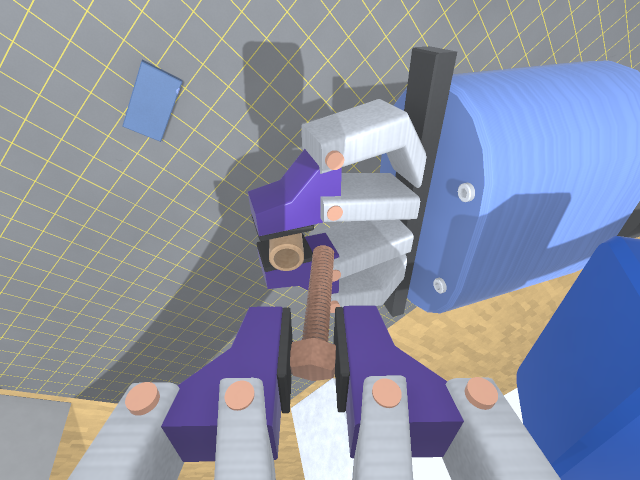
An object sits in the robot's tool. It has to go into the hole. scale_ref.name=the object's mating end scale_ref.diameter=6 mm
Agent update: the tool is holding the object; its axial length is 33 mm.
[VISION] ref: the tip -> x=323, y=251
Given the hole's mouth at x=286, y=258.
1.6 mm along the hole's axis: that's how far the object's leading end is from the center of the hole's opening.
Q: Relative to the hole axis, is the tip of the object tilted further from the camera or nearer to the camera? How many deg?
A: nearer, 11 deg

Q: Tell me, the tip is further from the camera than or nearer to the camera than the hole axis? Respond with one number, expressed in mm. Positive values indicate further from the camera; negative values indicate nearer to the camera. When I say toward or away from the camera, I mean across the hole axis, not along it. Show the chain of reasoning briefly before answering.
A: Tip at x=323, y=251, hole at x=286, y=258
Gap along the axis ≈ 1.6 mm
Pushed straight in, it lands at x=323, y=248
Its miss has a component of 6.3 px nearer to the camera
Scale that way ≈ 2.77 px/mm
Offset = 6.3 / 2.77 = 2.3 mm
So: -2.3

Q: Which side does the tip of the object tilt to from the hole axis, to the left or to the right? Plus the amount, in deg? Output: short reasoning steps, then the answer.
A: Tip at x=323, y=251
30 mm back along its center line: x=313, y=359
If it were straight, that would be at x=340, y=344
The difference has a component of 28.3 px to the left
At about 4.82 px/mm, that's 28.3 / 4.82 = 5.9 mm
Its back end leans asin(5.9 / 30) = 11° that way, so its tip points to the right
So: right, 11 deg
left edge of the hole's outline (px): x=273, y=260
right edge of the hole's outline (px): x=299, y=257
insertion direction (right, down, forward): [-0.10, -0.60, 0.80]
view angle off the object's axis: 50 deg
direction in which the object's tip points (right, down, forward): [0.08, -0.74, 0.67]
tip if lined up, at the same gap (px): x=286, y=262
